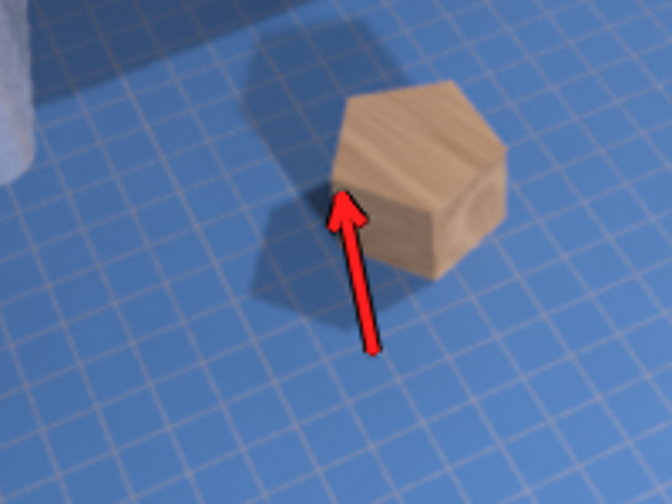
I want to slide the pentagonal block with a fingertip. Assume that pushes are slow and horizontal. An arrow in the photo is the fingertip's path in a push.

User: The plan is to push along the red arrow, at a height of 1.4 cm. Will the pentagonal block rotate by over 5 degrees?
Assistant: Yes.
